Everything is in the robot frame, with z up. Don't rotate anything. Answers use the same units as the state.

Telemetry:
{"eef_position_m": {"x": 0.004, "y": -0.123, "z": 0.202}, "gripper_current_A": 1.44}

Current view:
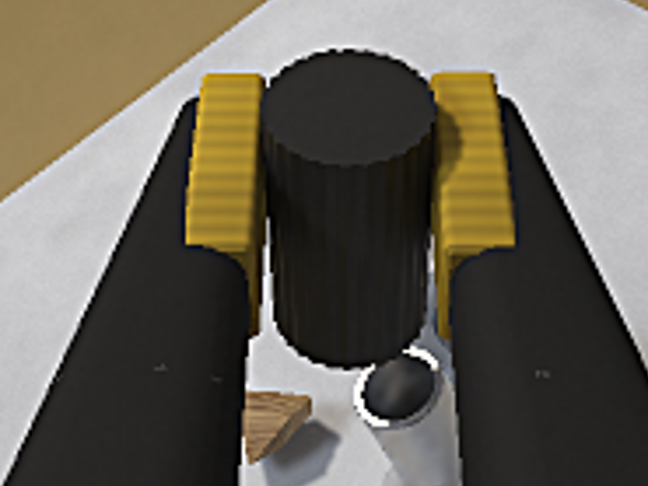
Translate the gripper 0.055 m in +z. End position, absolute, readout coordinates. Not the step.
{"x": 0.004, "y": -0.123, "z": 0.257}
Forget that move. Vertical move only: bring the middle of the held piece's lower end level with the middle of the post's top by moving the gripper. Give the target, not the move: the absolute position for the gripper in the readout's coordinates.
{"x": 0.004, "y": -0.123, "z": 0.187}
